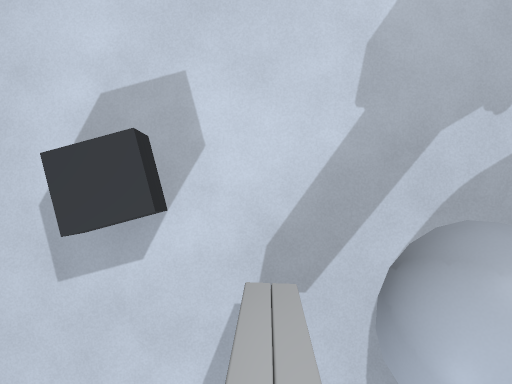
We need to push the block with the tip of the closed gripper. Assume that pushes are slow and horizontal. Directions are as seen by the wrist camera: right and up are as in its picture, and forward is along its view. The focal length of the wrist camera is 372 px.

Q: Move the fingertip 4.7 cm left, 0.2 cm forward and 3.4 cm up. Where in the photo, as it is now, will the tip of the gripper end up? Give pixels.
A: [129, 194]

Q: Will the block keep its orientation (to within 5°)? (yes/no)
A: no
